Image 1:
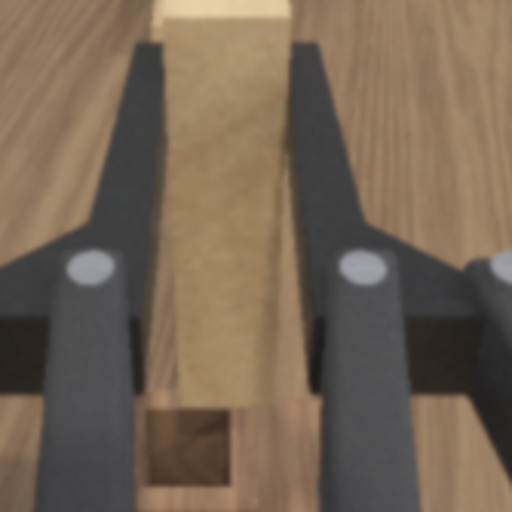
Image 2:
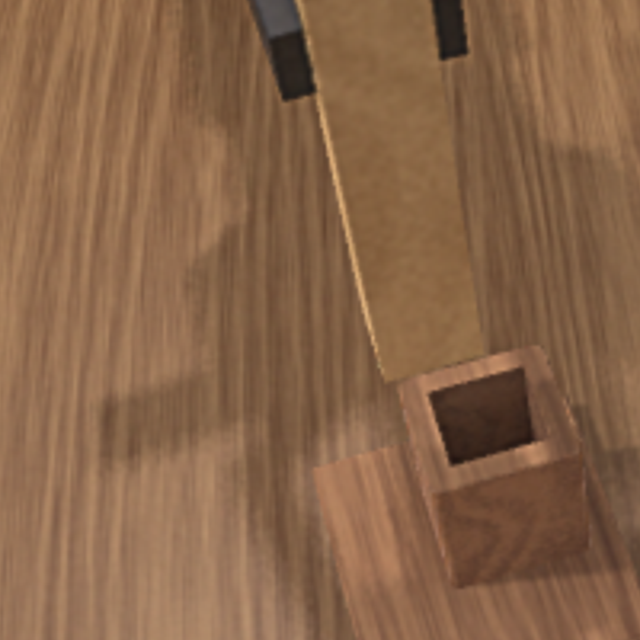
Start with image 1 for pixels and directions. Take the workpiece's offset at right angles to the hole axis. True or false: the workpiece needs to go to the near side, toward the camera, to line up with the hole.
False
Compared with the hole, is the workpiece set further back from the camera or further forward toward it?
Further forward
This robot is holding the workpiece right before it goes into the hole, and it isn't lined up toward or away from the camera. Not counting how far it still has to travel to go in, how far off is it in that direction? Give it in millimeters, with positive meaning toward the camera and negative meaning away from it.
+1.2 mm
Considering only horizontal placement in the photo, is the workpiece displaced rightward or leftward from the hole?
It's displaced rightward.
